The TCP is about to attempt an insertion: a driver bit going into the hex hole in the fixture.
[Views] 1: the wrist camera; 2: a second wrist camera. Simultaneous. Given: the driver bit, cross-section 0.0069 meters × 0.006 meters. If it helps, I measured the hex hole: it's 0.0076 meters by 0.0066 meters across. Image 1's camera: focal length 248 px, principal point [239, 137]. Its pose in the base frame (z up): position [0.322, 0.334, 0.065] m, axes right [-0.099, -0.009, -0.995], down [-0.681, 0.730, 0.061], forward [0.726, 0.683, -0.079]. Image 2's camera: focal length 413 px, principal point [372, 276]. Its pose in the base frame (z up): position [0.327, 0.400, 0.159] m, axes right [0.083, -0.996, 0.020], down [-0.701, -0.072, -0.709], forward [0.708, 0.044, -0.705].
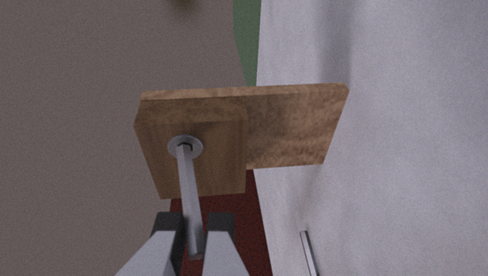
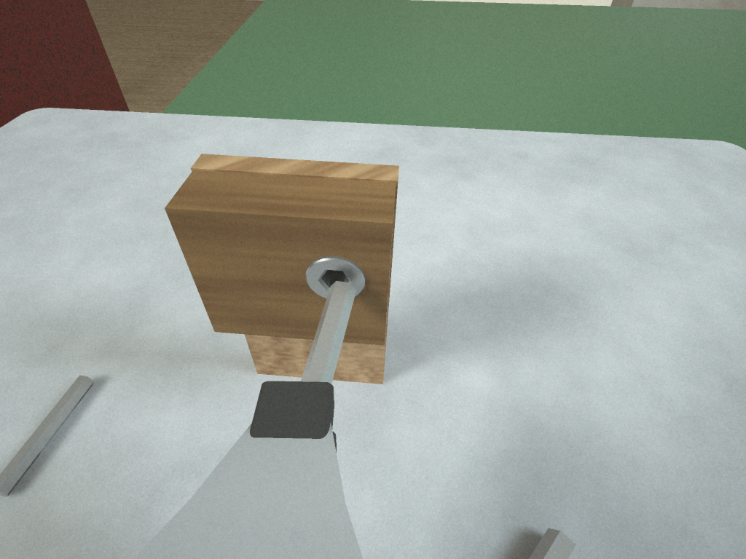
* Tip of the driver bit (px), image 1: [183, 148]
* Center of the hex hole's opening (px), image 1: [185, 148]
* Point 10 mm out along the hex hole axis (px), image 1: [183, 165]
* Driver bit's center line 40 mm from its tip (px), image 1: [195, 239]
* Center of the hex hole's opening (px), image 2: [335, 281]
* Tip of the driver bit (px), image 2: [343, 287]
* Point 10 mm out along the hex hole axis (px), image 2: [329, 310]
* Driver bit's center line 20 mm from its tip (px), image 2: [323, 356]
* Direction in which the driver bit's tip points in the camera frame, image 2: [0.19, -0.79, 0.59]
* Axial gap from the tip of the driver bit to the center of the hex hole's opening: 2.3 mm
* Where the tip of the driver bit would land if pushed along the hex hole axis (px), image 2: [344, 281]
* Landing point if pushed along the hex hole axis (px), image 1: [183, 144]

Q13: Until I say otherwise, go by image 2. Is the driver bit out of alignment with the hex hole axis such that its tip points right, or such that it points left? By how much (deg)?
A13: Right, 5°

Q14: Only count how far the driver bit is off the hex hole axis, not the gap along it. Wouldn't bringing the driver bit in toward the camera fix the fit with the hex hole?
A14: No

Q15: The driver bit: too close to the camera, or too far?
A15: Too close

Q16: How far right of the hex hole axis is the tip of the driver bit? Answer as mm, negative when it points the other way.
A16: 2.5

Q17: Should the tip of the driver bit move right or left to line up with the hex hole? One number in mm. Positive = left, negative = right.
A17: 2.5

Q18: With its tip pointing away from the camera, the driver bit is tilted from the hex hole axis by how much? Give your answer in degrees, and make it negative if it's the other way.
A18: -10

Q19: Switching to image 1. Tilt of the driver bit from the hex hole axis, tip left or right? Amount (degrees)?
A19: Left, 10°
